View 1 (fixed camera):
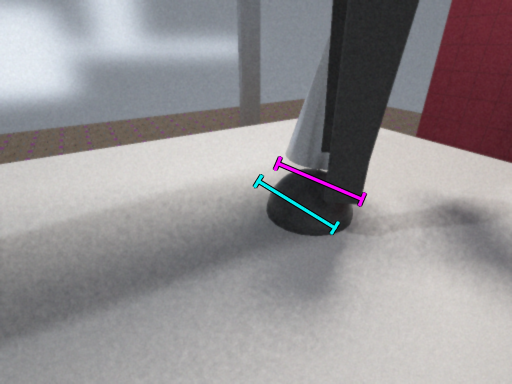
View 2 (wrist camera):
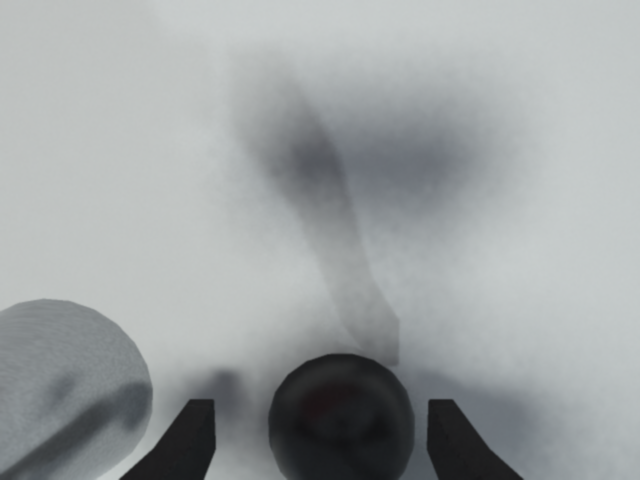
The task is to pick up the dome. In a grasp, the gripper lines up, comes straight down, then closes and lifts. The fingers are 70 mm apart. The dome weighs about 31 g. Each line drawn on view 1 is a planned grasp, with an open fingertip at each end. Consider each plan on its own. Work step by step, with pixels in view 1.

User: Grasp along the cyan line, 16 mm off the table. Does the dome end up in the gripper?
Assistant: Open fingertips: [258, 181] and [334, 227]
Way in: clear.
The fingers overlap it by 10 mm from their tips.
They meet a corner or a slope.
That's too steep for friction to hold.
Answer: No

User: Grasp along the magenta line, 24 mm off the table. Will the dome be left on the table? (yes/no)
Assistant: Open fingertips: [277, 163] and [362, 199]
Way in: clear.
The fingers overlap it by 5 mm from their tips.
They meet a corner or a slope.
That's too steep for friction to hold.
Answer: yes
